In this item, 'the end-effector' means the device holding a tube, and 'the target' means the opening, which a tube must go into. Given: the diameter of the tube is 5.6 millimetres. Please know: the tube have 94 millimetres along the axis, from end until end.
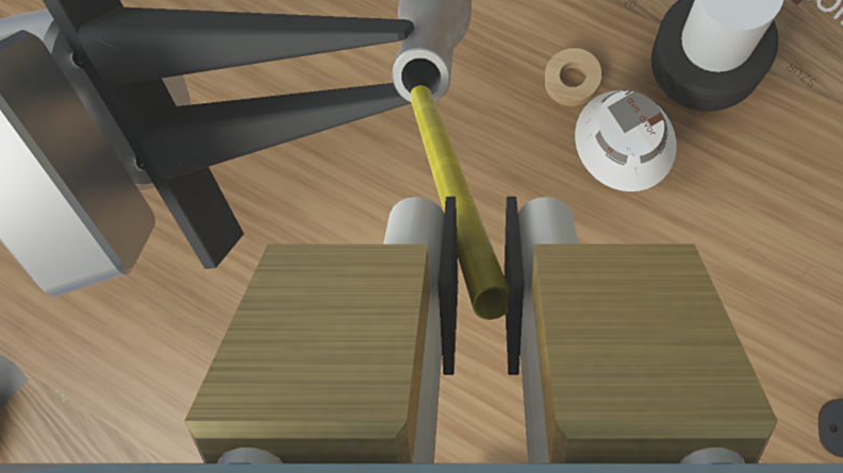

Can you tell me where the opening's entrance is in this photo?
(421, 77)

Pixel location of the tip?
(421, 96)

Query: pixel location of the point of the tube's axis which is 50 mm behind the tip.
(447, 173)

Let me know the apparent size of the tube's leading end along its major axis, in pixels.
21 px

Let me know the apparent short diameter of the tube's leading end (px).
21 px

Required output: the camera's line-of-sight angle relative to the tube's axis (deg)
18°

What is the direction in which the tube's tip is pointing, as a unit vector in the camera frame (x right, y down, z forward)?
[-0.18, -0.54, 0.82]

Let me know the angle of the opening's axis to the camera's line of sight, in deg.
21°

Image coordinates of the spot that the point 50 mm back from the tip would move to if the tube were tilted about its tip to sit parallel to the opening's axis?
(401, 195)

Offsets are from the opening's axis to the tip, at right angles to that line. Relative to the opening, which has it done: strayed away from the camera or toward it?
away

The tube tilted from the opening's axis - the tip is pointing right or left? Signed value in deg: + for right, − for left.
-9

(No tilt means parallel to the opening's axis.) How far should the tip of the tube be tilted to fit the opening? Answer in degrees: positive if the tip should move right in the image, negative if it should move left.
+9°

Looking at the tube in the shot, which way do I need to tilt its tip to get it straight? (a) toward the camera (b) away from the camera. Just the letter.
a

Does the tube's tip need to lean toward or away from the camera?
It needs to lean toward the camera.

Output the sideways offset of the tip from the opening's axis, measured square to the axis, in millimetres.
4.1 mm
